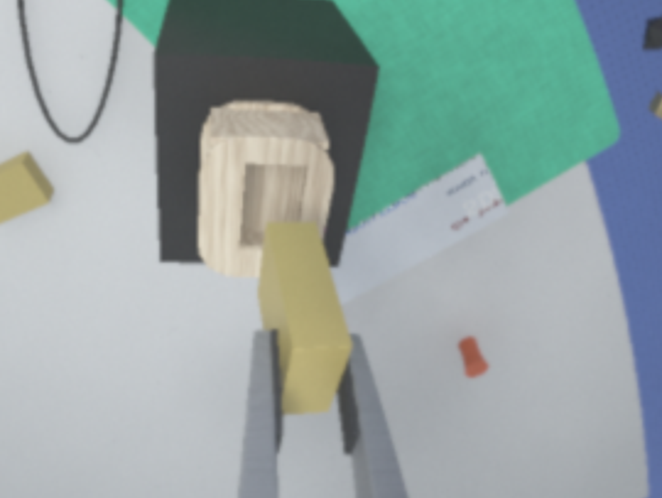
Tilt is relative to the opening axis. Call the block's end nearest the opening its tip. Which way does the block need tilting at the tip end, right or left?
Right
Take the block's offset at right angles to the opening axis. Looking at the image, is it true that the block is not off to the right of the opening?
No
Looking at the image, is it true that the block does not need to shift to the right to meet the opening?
Yes
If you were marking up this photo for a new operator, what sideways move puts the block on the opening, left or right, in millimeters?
Left, 2.1 mm
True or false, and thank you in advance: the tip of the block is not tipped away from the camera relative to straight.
True
